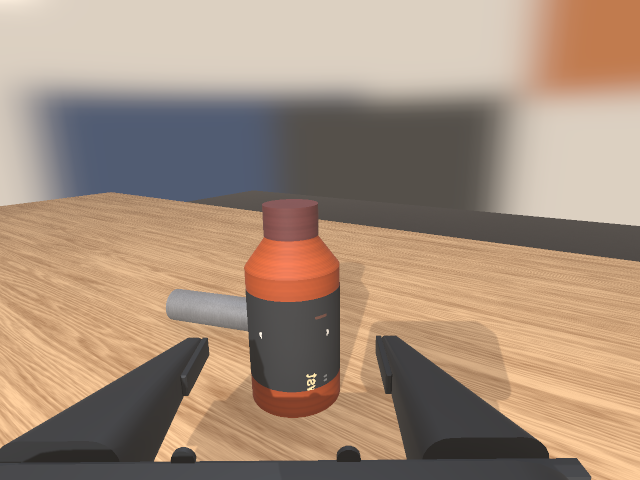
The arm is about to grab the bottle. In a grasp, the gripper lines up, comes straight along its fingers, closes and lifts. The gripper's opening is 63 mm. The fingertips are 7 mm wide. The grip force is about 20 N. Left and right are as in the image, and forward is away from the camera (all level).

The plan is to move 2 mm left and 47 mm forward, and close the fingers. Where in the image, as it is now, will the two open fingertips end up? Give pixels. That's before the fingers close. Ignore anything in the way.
(229, 297) and (357, 296)

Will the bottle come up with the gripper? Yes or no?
No

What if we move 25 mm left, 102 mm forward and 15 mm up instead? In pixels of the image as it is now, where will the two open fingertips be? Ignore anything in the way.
(210, 240) and (313, 238)

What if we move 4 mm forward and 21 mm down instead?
(216, 387) and (373, 385)

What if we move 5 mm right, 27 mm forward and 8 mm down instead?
(238, 331) and (379, 330)

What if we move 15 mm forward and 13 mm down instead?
(221, 355) and (370, 353)

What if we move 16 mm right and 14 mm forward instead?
(257, 327) and (410, 326)

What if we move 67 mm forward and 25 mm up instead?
(238, 237) and (359, 236)

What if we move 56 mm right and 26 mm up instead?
(357, 278) and (532, 276)
